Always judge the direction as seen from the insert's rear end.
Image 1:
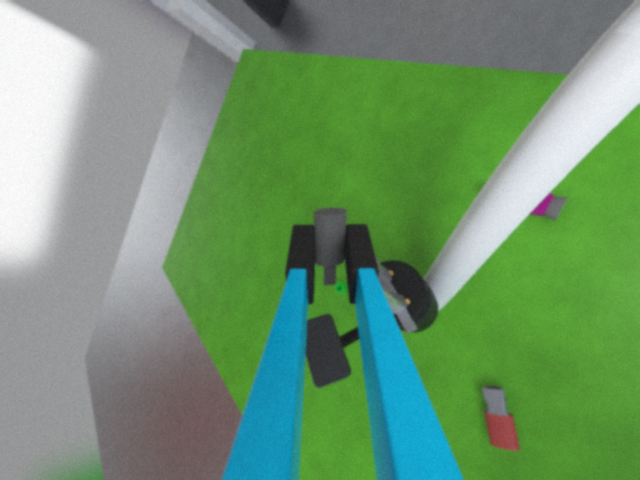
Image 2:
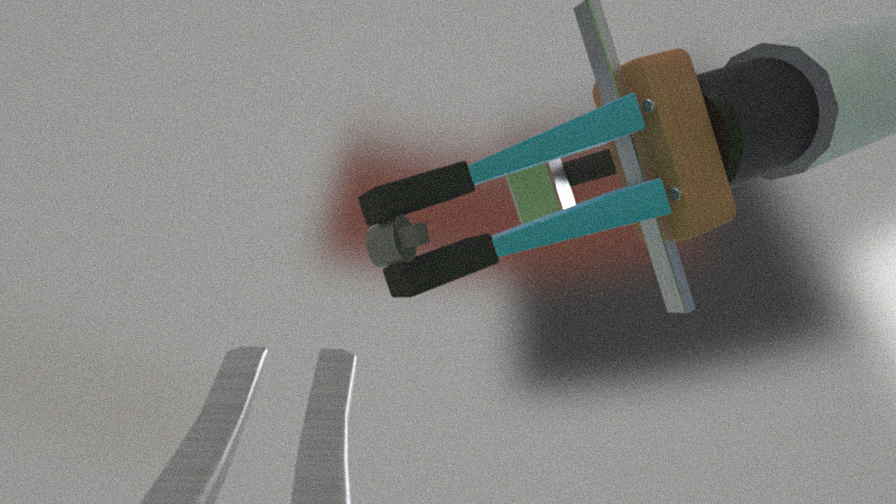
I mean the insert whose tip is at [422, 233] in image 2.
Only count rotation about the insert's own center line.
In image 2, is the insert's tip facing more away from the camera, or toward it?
Toward
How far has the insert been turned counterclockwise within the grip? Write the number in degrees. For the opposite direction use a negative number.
7
